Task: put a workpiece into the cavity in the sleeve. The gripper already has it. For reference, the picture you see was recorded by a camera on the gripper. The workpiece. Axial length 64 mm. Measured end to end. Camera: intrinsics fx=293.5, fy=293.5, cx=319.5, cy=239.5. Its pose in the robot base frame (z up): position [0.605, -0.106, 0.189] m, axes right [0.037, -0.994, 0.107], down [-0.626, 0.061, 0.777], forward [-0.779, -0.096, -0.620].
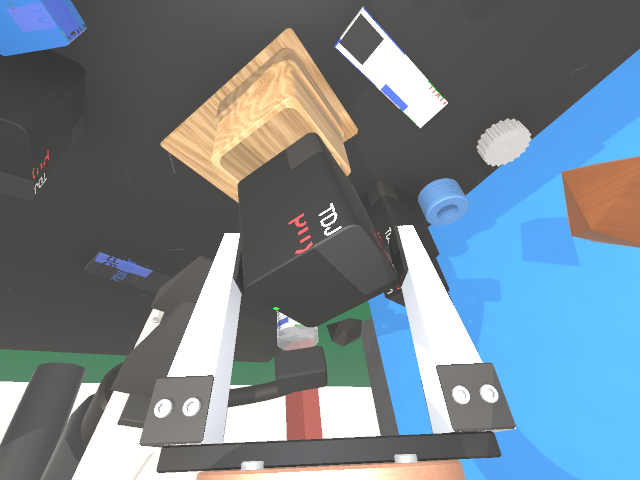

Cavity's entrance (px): [284, 167]
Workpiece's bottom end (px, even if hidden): [299, 189]
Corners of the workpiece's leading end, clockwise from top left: [235, 184], [313, 129], [356, 192], [289, 233]
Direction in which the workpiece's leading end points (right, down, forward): [-0.22, -0.71, 0.67]
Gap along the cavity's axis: 12 mm
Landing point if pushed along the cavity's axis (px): [298, 174]
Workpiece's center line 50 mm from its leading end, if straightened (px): [307, 267]

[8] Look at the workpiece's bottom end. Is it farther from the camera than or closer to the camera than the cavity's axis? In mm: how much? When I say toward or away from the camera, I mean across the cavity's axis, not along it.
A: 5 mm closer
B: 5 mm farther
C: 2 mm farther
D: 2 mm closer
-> B

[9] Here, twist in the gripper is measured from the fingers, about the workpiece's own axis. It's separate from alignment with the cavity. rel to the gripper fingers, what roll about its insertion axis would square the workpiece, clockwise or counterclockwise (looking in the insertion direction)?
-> clockwise

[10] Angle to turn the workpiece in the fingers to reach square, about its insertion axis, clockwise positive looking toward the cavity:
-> +29°

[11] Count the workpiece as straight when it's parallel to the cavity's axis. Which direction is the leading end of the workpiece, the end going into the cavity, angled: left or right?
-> left

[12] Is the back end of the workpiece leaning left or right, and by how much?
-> Right, 7°

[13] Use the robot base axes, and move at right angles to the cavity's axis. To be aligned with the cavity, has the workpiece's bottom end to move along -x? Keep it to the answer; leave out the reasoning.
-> No

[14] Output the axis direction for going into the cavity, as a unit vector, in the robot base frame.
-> [0.00, 0.00, -1.00]

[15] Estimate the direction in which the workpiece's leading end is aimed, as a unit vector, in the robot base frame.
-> [-0.08, 0.12, -0.99]

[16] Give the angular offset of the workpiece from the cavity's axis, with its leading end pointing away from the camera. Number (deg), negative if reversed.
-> 5

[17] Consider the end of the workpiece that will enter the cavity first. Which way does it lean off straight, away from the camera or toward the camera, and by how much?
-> Away from the camera, 5°

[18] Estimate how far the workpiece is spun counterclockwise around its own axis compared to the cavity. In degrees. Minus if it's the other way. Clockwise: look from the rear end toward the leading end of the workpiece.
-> -4
